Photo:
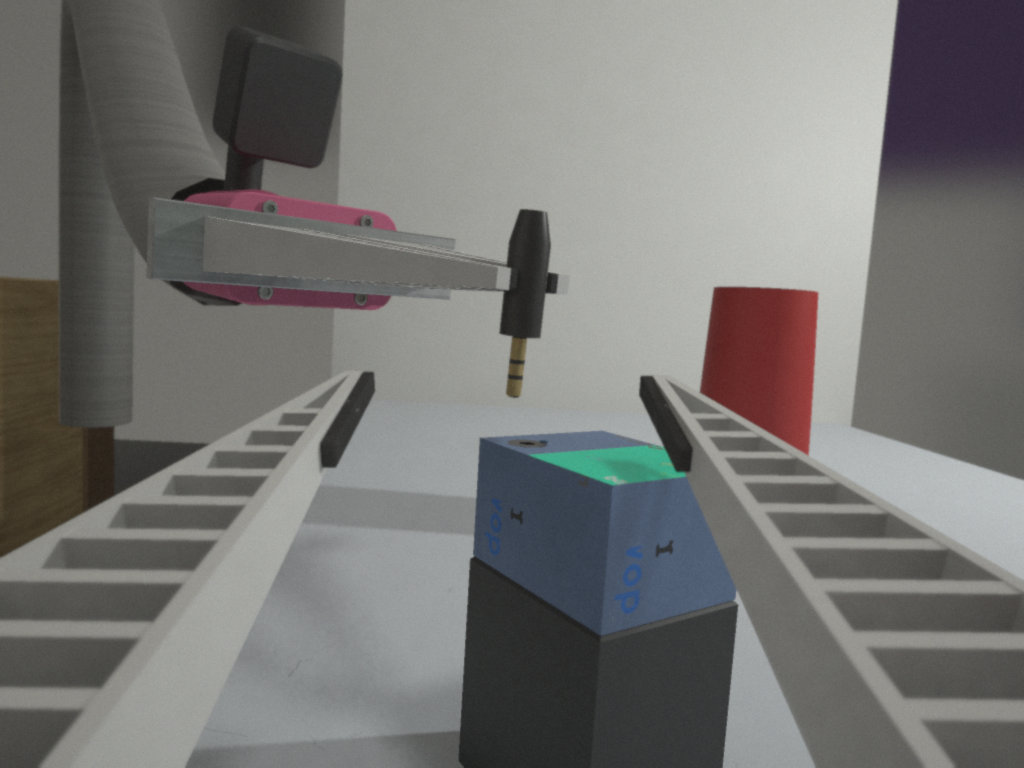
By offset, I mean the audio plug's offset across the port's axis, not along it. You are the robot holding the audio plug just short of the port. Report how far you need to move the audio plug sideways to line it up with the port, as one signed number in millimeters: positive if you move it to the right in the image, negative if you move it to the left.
+3.9 mm
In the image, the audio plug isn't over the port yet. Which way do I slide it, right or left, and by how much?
Right, 3.9 mm
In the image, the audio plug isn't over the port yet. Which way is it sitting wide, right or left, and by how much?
Left, 3.9 mm
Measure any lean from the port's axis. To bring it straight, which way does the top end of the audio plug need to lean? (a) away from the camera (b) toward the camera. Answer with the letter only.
a
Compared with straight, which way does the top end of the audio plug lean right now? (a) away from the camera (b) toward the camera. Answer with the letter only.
b
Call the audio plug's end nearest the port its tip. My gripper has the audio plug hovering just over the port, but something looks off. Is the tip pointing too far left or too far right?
Too far left.
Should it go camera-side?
No.
